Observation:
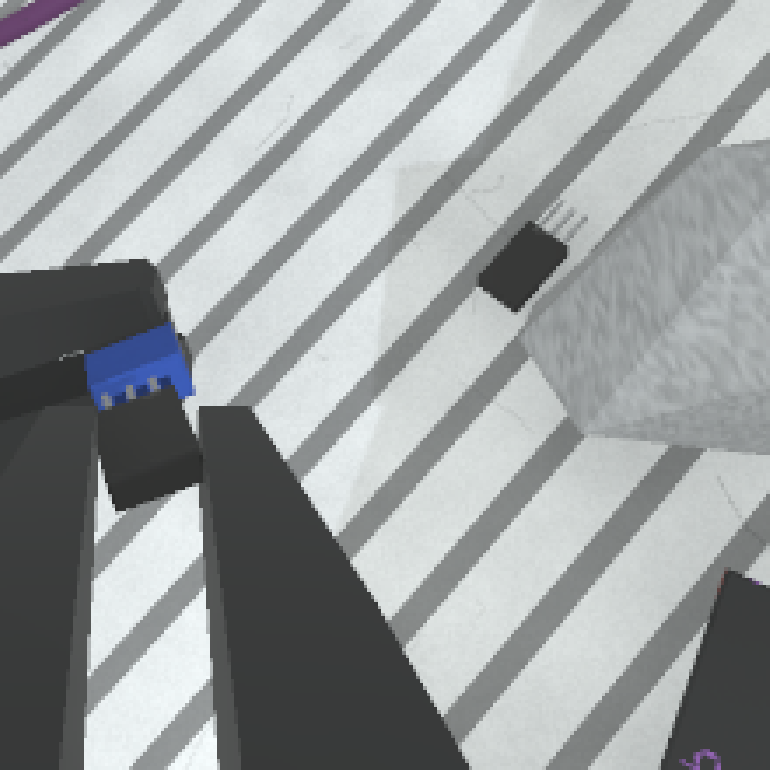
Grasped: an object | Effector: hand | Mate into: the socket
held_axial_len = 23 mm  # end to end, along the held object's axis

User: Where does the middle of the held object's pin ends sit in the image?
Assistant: [129, 388]
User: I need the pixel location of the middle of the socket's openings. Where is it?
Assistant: [143, 391]
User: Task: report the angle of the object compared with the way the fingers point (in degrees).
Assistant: 9°
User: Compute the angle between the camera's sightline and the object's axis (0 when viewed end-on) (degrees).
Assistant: 20°
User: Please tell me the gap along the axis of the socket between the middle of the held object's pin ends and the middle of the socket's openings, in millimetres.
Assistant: 3.7 mm
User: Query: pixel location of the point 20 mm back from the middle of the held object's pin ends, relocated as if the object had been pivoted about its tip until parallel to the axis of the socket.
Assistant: [149, 490]
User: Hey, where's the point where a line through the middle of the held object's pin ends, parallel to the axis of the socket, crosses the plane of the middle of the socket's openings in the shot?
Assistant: [126, 373]
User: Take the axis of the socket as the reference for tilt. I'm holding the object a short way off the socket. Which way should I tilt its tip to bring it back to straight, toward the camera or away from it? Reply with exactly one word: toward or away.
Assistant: toward
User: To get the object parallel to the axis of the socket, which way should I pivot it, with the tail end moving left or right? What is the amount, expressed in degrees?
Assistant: Left, 2°
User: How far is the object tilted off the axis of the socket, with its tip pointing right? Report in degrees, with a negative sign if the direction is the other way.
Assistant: -2
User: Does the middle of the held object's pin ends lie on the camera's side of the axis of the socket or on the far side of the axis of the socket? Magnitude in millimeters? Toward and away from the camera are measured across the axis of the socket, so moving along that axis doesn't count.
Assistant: Camera's side, 2.5 mm
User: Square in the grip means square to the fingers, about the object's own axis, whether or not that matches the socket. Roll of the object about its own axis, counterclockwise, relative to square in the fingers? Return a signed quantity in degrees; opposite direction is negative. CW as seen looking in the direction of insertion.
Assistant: 18
